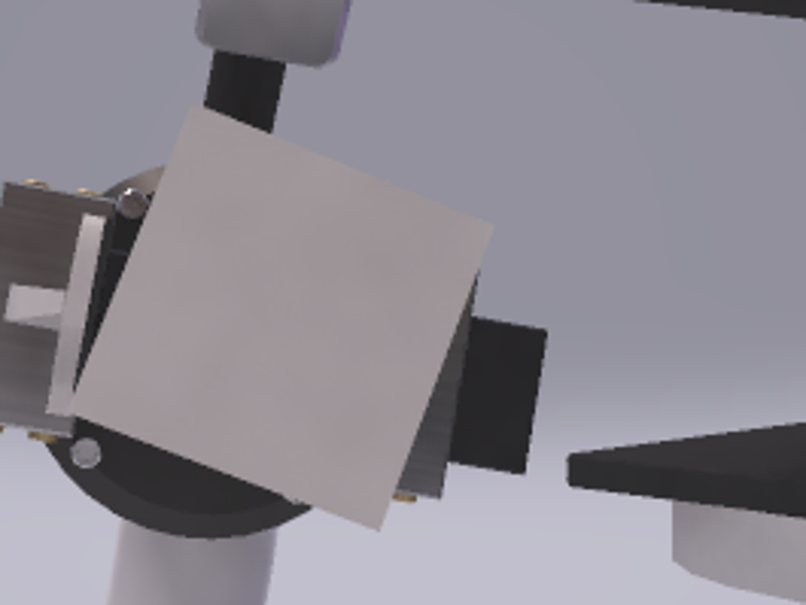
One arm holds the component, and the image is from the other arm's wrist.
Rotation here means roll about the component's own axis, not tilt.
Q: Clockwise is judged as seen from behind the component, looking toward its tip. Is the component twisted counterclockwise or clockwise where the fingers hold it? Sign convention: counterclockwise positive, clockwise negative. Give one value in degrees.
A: 11.3
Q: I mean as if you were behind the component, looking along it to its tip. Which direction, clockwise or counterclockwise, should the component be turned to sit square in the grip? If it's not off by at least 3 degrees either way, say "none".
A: clockwise
